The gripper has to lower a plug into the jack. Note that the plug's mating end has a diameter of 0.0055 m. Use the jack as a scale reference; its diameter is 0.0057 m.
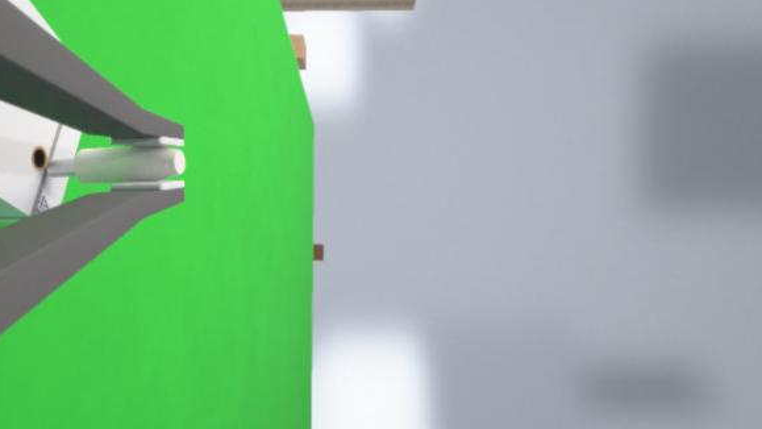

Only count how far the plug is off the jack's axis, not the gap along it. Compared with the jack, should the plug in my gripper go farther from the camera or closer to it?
It should go closer to the camera.
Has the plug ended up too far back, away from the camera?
Yes
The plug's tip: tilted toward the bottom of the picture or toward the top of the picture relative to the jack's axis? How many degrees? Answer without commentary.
2.3 degrees down
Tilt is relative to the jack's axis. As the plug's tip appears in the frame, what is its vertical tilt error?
Tip tilted down
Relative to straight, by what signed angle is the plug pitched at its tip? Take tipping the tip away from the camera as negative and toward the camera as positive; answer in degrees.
-5.4°
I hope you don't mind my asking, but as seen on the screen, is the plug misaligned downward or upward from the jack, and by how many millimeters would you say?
Downward, 3.1 mm
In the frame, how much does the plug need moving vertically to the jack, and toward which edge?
3.1 mm, toward the top edge
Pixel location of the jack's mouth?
(39, 158)
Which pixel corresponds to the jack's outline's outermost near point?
(33, 158)
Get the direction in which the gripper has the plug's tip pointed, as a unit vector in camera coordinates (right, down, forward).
[-0.99, 0.05, 0.10]
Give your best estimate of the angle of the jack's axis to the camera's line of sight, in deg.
57.7
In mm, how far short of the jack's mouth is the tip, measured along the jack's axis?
1.4 mm
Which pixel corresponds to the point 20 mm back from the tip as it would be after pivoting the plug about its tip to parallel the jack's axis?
(118, 168)
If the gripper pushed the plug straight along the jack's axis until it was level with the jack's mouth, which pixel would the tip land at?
(46, 168)
